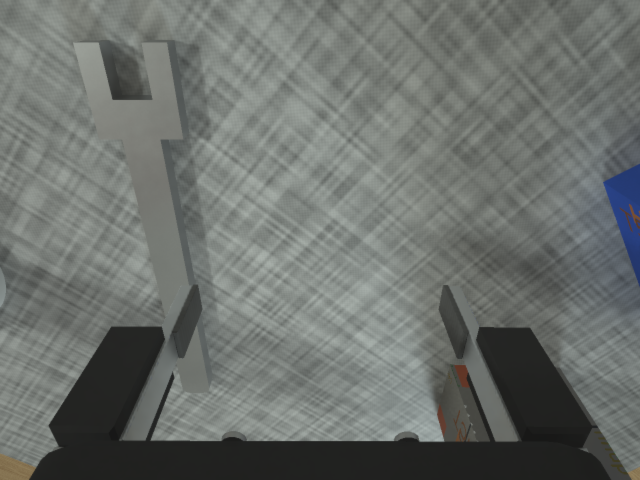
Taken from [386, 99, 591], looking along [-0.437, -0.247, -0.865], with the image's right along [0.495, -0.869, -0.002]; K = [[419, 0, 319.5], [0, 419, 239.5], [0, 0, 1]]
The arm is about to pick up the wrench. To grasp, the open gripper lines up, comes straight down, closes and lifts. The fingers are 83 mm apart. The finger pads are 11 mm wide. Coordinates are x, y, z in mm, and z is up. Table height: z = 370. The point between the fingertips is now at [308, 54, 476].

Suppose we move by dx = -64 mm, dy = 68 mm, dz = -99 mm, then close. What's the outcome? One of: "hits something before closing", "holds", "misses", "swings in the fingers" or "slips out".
holds

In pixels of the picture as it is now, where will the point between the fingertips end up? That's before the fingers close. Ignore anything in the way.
[162, 221]

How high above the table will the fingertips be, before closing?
7 mm

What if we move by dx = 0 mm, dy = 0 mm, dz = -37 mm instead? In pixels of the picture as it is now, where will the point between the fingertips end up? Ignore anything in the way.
[320, 242]

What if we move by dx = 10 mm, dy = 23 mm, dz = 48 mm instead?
[253, 360]

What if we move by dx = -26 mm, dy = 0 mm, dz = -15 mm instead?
[288, 318]

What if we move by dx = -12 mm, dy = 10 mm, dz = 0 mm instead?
[279, 309]

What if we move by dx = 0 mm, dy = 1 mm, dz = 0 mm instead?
[319, 296]

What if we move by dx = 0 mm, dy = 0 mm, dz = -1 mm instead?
[320, 294]

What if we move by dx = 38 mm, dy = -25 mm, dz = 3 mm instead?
[450, 250]
